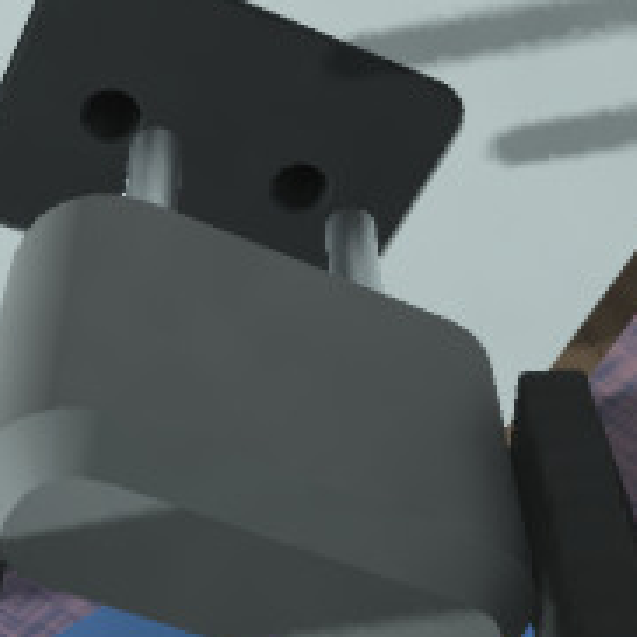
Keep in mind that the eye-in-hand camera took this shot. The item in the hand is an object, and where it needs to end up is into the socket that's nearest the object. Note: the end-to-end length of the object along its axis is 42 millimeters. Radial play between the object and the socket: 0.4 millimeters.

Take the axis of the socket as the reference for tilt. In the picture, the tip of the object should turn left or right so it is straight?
right
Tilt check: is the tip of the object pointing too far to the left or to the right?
left
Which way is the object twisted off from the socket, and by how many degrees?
Clockwise, 3°
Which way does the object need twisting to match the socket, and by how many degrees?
Counterclockwise, 3°
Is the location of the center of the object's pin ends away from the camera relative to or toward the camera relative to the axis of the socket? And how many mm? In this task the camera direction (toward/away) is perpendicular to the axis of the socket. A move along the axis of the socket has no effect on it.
2.2 mm toward
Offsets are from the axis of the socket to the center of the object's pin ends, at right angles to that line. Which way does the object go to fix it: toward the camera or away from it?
Away from the camera, 2.2 mm.
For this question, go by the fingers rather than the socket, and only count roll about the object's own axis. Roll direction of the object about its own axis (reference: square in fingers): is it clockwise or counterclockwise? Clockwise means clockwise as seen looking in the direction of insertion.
clockwise
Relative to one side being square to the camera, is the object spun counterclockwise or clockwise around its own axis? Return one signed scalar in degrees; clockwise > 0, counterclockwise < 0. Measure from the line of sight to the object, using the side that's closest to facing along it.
27
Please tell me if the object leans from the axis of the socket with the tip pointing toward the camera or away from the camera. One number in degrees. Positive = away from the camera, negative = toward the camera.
-1
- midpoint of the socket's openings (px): (208, 153)
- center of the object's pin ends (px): (255, 185)
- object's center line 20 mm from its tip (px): (256, 346)
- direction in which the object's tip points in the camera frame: [-0.01, -0.51, 0.86]
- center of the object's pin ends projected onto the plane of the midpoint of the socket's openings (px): (257, 136)
